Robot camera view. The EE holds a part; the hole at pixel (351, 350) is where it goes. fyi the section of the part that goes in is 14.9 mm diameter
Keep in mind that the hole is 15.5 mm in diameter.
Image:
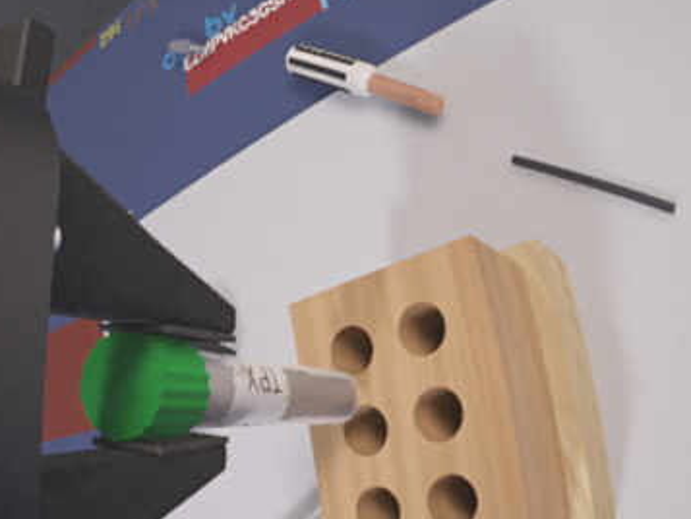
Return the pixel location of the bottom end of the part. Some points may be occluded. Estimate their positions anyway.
[338, 397]

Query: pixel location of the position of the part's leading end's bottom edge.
[336, 420]

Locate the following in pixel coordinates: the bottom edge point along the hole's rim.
[349, 376]

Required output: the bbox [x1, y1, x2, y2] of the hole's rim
[330, 325, 373, 376]

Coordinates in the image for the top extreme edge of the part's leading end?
[340, 374]

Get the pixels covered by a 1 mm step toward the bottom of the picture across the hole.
3.3

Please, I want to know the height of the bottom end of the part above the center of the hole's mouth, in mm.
6.0

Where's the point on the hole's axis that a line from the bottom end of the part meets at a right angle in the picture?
[340, 349]

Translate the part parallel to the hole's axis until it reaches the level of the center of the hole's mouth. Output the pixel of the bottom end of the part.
[349, 397]

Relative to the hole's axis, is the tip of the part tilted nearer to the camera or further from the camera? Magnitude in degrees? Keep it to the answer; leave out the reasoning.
11° further

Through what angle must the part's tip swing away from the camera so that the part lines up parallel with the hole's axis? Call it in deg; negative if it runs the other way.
-11

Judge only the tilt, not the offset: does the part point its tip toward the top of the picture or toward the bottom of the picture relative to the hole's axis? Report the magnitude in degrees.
1° down

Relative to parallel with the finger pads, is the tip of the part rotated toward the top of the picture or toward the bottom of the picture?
down

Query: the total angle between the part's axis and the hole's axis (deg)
12
